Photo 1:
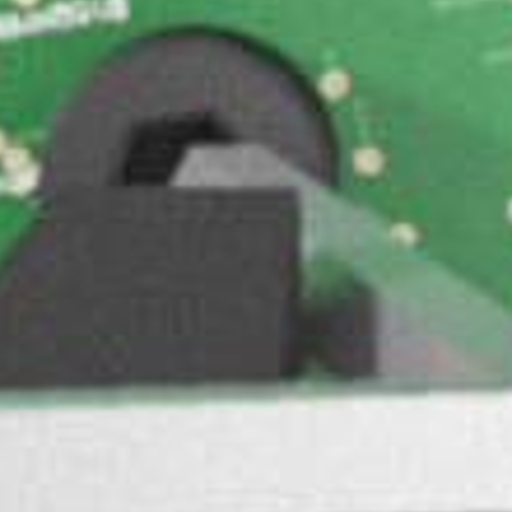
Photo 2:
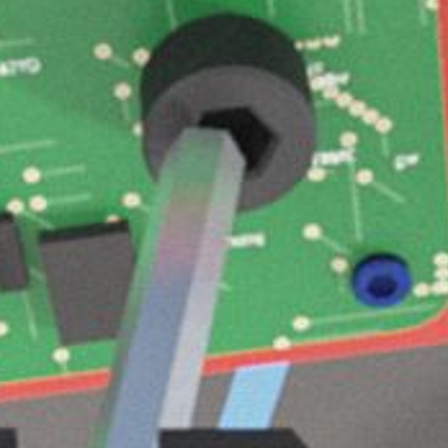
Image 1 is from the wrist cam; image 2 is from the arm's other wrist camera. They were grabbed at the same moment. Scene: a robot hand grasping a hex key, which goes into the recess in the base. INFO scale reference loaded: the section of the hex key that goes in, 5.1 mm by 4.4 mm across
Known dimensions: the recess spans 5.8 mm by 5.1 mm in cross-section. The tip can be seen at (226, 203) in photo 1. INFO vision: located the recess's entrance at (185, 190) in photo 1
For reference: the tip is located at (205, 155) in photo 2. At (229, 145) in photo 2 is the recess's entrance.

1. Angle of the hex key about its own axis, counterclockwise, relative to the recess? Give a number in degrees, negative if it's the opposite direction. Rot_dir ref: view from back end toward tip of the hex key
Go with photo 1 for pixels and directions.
-10
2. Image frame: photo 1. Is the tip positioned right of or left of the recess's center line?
Right
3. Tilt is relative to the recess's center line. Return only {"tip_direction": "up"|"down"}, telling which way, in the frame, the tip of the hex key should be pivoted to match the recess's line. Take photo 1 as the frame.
{"tip_direction": "up"}
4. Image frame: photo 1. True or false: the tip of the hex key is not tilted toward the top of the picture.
True
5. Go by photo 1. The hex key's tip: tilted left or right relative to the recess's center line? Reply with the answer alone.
Left
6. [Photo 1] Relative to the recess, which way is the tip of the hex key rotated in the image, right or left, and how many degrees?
Left, 10 degrees
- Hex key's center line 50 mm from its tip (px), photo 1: (472, 412)
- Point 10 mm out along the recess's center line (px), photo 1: (167, 226)
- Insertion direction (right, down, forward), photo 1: [0.00, -0.11, 0.99]
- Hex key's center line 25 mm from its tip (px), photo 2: (146, 407)
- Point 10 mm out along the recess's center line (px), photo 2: (238, 234)
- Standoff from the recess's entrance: 1.6 mm
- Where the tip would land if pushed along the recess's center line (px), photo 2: (204, 141)
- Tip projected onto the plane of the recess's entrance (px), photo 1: (228, 197)
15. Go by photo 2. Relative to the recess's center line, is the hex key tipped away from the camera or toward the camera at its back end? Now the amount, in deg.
0°
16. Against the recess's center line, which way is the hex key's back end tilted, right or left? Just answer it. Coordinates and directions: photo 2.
Left
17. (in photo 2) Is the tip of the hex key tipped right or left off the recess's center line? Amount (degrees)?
Right, 10°
